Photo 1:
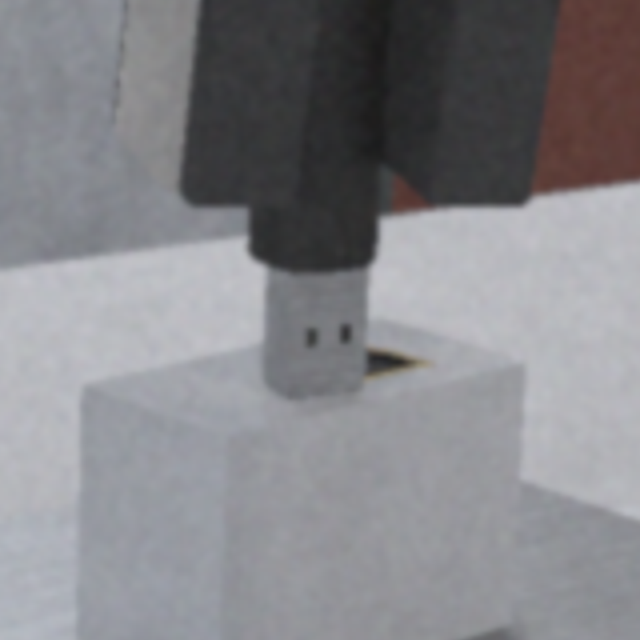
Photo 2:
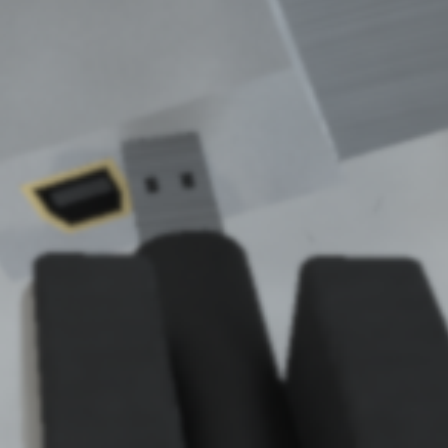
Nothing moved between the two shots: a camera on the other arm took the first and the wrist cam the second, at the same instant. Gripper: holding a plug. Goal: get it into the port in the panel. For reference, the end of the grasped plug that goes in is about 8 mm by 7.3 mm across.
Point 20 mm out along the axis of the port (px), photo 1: [371, 156]
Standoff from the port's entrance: 0.1 mm
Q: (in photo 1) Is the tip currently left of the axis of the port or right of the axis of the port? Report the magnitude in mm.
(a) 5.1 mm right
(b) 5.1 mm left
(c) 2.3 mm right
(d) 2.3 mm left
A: b
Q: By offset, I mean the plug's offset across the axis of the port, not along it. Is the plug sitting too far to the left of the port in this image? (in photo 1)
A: Yes
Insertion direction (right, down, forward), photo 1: [-0.03, 0.96, 0.26]
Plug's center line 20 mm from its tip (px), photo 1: [315, 173]
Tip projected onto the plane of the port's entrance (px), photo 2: [161, 156]
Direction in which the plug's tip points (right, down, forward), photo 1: [-0.03, 0.96, 0.26]
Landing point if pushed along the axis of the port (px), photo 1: [306, 386]
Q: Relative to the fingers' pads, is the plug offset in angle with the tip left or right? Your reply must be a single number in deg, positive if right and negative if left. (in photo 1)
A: 2.6
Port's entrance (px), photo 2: [82, 198]
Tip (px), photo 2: [161, 157]
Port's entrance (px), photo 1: [362, 361]
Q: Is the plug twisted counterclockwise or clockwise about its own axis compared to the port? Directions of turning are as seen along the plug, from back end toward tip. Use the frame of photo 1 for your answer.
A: Clockwise
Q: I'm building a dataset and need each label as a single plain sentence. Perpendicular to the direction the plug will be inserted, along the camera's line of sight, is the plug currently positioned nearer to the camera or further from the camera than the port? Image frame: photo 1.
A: It is positioned nearer to the camera.
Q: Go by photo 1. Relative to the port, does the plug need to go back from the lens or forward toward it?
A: Back from the lens, 9.0 mm.
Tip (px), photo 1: [306, 384]
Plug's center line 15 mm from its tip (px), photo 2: [192, 293]
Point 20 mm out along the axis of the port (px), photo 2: [111, 387]
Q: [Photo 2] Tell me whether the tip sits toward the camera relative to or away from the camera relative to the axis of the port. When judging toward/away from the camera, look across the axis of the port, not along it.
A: Toward
